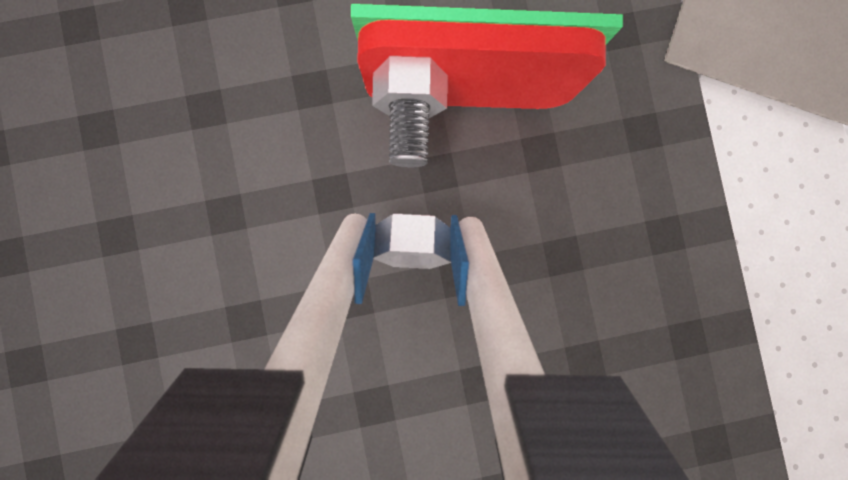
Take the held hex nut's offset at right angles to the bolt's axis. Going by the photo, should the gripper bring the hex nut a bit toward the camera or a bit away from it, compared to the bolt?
A bit away from the camera, 3 mm.
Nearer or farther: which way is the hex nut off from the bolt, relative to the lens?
Nearer
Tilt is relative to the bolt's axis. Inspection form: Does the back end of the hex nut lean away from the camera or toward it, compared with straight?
The back end leans 15° toward the camera.
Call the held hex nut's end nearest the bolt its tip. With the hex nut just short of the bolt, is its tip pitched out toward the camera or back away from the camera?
Back away from the camera
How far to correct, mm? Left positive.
3 mm
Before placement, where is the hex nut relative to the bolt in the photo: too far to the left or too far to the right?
It's too far to the right.
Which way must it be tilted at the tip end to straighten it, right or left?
left
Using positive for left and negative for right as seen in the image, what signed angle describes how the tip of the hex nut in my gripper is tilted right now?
-2°
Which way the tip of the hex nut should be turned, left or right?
It should be turned to the left.
